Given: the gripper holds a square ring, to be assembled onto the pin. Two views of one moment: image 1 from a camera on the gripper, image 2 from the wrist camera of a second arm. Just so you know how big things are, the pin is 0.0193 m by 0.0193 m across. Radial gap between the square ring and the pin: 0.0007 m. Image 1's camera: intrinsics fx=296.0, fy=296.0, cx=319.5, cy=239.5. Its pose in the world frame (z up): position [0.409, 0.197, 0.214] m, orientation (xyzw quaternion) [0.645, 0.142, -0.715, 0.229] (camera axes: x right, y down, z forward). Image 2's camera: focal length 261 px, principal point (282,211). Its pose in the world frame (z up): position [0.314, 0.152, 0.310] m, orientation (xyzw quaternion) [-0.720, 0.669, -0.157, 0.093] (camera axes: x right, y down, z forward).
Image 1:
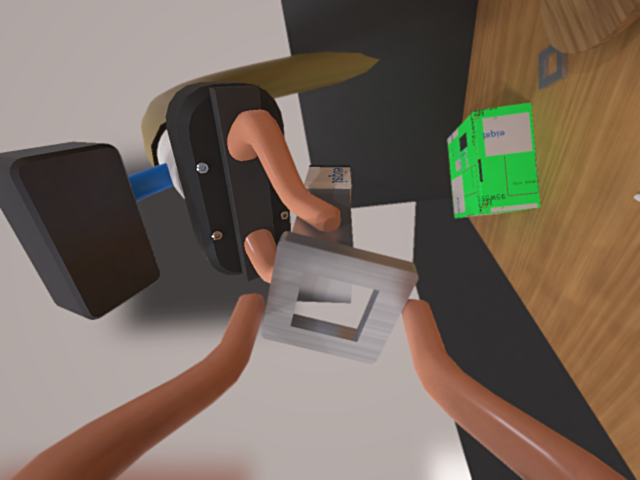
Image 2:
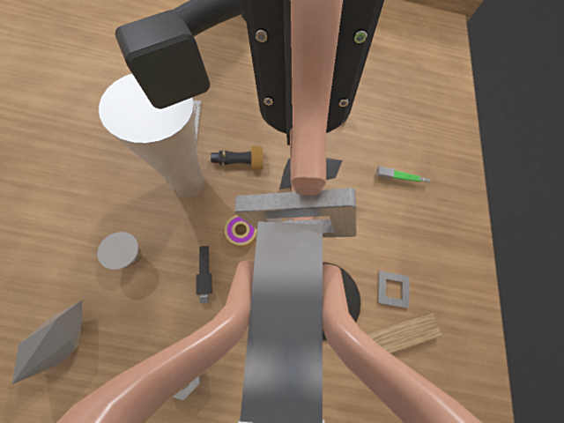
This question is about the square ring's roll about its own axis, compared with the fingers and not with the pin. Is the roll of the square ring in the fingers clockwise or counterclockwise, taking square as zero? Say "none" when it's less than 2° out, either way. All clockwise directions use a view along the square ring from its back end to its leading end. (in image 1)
Clockwise

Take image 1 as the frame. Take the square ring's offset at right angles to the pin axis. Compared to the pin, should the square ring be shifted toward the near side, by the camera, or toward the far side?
Toward the near side, 3.9 mm.

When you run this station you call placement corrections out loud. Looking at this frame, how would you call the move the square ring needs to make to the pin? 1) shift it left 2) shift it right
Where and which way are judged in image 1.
1

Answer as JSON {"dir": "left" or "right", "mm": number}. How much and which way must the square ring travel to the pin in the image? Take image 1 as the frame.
{"dir": "left", "mm": 4.3}

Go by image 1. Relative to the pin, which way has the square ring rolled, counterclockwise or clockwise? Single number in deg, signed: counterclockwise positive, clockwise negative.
-14

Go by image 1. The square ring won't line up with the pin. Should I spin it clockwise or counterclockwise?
Spin it 14° counterclockwise.

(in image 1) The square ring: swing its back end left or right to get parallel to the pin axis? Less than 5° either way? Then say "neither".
neither

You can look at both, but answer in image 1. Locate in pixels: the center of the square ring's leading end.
(333,296)

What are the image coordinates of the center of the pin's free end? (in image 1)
(320,278)

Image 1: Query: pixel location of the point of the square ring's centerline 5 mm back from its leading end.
(332,308)

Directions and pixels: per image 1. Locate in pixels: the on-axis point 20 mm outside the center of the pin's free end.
(315,329)

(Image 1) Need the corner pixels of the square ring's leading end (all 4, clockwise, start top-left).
(282,229), (416,262), (373,350), (265,325)

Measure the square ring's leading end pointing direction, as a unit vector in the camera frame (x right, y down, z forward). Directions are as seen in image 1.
[0.10, -0.50, 0.86]

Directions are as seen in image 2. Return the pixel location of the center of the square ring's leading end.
(302,226)

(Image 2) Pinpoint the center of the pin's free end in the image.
(290,231)

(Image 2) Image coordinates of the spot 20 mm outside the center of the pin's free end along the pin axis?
(292,178)

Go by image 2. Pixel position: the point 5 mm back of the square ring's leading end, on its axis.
(302,212)

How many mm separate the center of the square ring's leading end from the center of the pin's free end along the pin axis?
3.5 mm

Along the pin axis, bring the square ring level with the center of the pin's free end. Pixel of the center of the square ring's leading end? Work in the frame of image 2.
(302,235)

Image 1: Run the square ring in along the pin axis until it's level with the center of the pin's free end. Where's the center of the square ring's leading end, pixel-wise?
(333,289)
